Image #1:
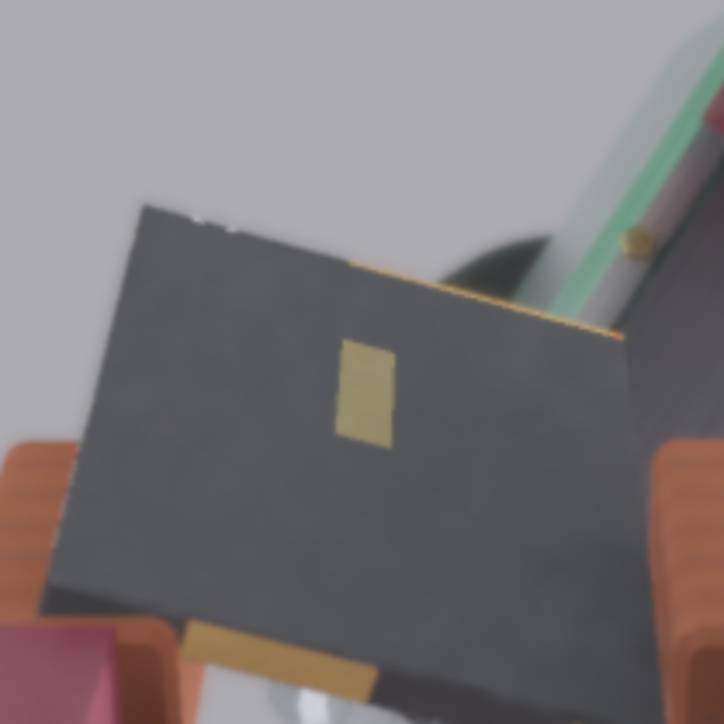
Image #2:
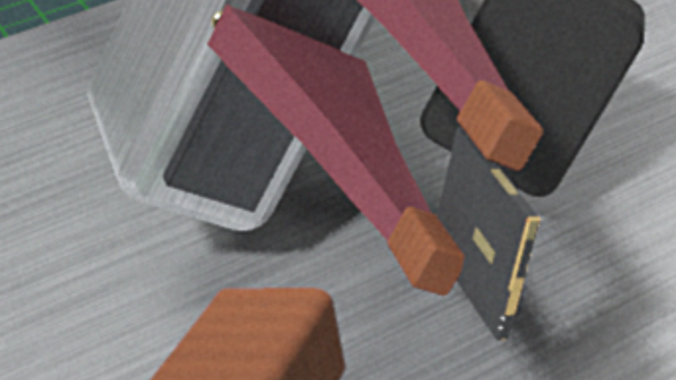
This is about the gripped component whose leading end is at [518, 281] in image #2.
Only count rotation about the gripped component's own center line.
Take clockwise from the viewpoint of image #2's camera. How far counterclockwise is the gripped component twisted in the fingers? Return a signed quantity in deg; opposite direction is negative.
18
